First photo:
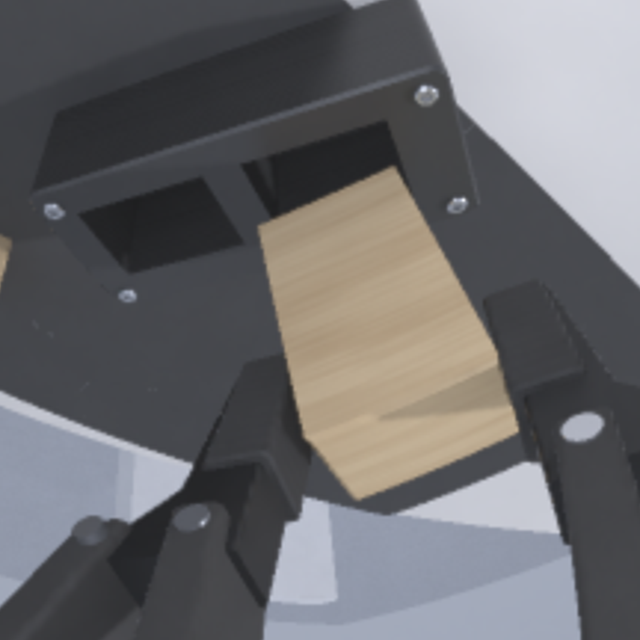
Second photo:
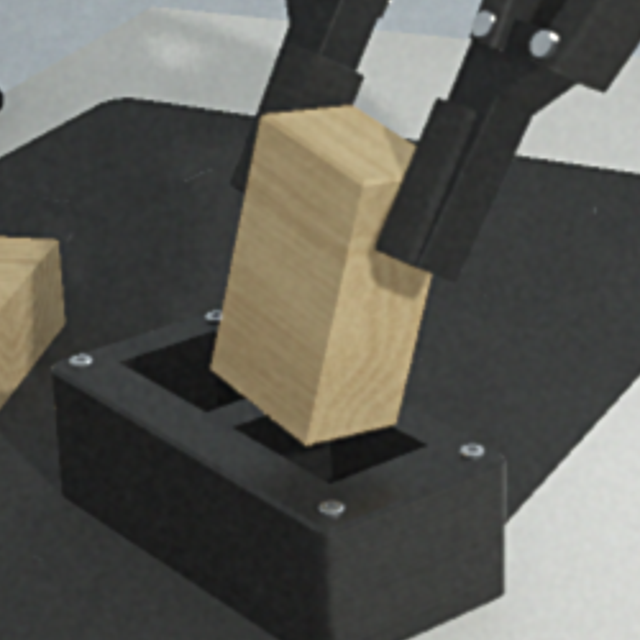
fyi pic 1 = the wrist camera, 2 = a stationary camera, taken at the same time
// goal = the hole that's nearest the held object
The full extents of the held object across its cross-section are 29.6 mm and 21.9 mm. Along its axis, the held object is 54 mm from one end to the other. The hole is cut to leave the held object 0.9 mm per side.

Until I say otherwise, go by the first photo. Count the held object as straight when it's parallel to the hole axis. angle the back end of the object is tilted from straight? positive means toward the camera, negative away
+11°
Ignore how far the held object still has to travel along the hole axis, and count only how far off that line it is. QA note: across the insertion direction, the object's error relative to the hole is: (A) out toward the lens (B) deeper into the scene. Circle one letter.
B
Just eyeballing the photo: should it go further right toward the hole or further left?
It should go further left.
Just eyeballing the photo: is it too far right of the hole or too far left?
It's too far right.
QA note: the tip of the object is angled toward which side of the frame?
Left
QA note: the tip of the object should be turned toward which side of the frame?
Right
